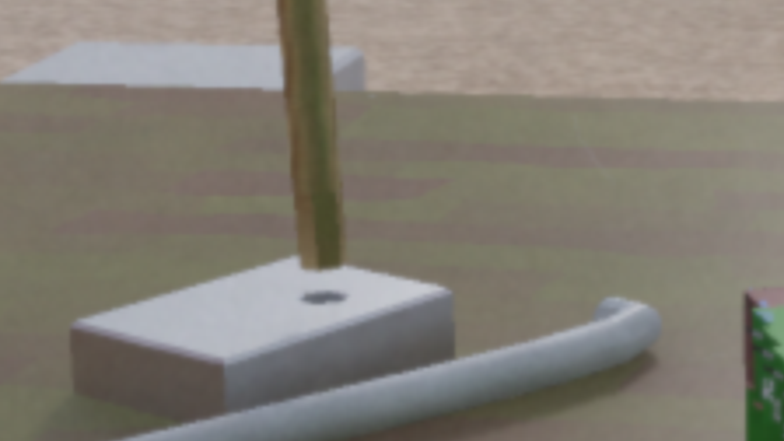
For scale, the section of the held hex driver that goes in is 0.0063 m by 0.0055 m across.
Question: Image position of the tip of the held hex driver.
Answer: (324, 267)

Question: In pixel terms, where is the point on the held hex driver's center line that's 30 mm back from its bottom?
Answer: (304, 31)

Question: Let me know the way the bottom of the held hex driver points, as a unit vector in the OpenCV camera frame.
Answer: [0.07, 0.98, 0.19]

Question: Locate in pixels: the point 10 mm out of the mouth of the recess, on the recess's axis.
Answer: (319, 221)

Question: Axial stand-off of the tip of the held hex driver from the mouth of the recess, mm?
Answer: 5.8 mm

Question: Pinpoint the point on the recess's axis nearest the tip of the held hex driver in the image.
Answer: (321, 253)

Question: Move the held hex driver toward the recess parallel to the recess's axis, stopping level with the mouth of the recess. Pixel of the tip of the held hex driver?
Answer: (326, 311)

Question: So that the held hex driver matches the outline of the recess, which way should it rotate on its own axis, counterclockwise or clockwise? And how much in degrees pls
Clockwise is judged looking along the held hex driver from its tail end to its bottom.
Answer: Unclear from this view: somewhere between 20° clockwise and 13° counterclockwise. I'd look again from closer, or from another side.

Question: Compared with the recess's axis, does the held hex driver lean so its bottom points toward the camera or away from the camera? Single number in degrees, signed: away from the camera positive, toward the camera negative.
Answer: -2

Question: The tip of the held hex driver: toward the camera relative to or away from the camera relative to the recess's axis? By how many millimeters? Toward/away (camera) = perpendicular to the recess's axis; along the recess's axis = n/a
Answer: Toward, 6.8 mm

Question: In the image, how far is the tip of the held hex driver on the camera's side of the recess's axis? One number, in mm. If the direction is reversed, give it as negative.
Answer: 6.8

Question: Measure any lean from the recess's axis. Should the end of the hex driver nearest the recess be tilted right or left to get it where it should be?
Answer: left

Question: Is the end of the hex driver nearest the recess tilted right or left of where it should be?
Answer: right
